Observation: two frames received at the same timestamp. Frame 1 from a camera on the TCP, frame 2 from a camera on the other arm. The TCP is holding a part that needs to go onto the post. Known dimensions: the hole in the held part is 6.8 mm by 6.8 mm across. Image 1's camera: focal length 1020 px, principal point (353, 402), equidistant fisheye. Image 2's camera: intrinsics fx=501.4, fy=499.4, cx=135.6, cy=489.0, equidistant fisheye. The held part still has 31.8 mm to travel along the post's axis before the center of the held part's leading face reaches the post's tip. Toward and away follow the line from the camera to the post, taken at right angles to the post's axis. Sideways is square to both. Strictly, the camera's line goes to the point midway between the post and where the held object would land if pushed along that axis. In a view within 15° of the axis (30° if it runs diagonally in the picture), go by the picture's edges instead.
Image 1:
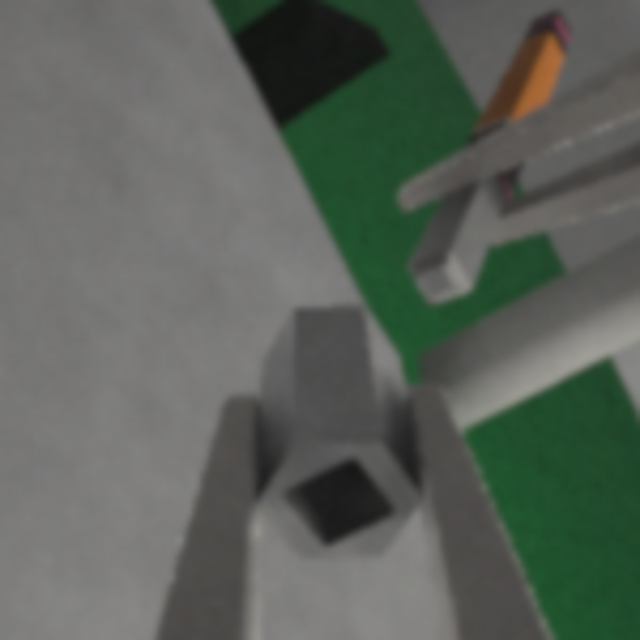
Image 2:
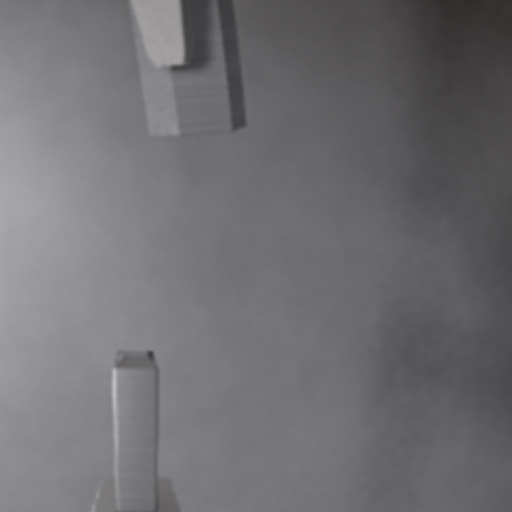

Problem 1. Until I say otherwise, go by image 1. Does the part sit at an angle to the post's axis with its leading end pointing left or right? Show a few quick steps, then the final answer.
Leading end at (330, 357)
20 mm back along its center line: (338, 486)
If it were straight, that would be at (257, 486)
The difference has a component of 72.0 px right
At about 12.52 px/mm, that's 72.0 / 12.52 = 5.8 mm
Its rear end leans asin(5.8 / 20) = 17° that way, so its leading end points left
Answer: left
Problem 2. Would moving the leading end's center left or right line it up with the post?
right
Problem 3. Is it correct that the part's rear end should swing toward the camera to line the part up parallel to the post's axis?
no
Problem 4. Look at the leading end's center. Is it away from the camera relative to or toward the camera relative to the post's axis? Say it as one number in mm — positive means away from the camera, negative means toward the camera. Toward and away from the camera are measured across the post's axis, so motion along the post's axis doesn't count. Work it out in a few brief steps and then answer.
Image 1: leading end at (330, 357), post at (437, 282)
Image 2: leading end at (198, 131), post at (135, 353)
Let g be the gap along the axis, d the offset away from image 1's camera, and s the offset to the right in image 1
s ≈ -6.6 mm
In image 1 it looks 10.7 mm out along the axis: 0.5 g + 0.86 d + 0.04 s = 10.7
In image 2 it looks 31.1 mm out along the axis: 0.98 g + 0.15 d - 0.12 s = 31.1
Solving: g = 31.8 mm, d = -5.7 mm
Answer: -5.7
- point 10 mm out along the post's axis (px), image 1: (419, 321)
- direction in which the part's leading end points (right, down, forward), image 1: [-0.05, -0.55, 0.84]
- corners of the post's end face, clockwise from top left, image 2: (117, 350), (152, 350), (154, 357), (116, 357)
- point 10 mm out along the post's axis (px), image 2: (134, 283)
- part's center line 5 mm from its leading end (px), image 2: (194, 97)
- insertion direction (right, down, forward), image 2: [0.01, 0.89, 0.45]
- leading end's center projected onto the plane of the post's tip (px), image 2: (196, 354)
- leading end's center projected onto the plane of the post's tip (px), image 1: (407, 222)
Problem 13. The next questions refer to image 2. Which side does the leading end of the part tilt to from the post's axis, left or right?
right
